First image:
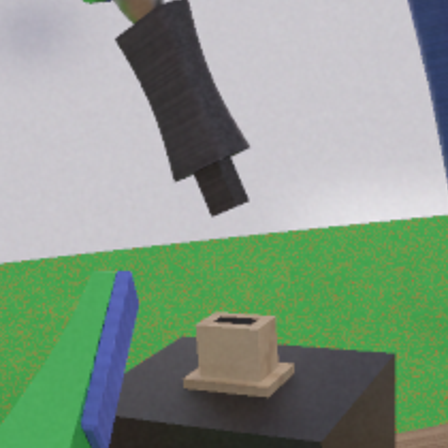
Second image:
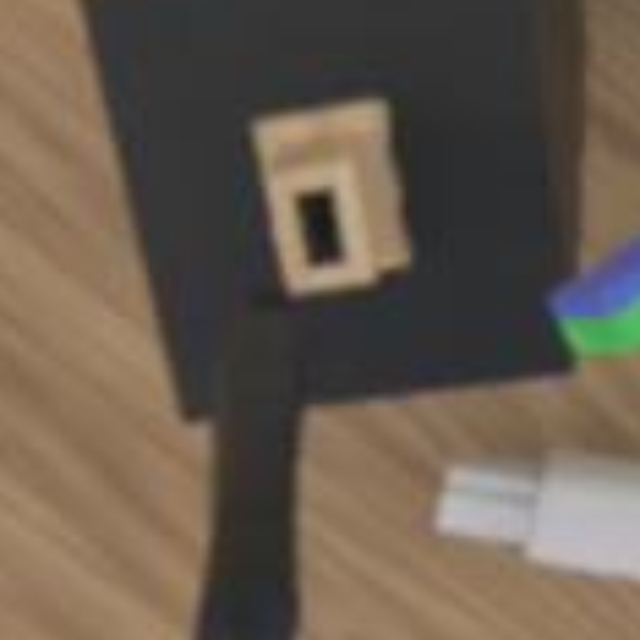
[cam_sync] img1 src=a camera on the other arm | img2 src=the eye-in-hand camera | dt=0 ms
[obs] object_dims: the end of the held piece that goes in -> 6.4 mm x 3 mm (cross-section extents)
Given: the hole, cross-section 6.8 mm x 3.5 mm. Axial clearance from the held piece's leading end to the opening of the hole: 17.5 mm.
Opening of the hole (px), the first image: [235, 320]
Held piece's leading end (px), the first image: [230, 209]
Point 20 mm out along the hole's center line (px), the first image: [228, 195]
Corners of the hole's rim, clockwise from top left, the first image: [211, 322], [221, 316], [259, 318], [251, 325]
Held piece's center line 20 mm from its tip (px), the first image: [181, 93]
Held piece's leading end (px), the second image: [267, 318]
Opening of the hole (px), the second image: [320, 228]
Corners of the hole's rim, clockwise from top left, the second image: [292, 193], [332, 186], [347, 263], [307, 269]
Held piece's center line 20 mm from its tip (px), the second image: [252, 512]
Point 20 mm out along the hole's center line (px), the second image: [287, 317]
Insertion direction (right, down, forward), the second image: [0.18, -0.54, 0.82]
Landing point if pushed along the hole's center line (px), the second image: [297, 240]
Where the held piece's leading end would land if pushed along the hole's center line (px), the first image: [237, 316]
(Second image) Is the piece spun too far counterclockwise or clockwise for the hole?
Clockwise
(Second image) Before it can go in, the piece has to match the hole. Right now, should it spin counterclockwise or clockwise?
counterclockwise
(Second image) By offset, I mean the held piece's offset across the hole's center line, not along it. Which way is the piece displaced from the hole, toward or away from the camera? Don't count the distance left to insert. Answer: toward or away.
away
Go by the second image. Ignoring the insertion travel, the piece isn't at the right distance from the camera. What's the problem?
It's too far from the camera.
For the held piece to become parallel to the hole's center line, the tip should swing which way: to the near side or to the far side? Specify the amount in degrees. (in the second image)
Far side, 19°
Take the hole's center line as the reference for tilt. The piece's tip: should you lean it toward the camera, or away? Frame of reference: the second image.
away
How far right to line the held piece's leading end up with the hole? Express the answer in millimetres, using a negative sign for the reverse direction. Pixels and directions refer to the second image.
1.4
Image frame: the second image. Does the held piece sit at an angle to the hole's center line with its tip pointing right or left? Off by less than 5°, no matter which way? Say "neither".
Left
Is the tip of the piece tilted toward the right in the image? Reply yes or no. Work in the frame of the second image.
no
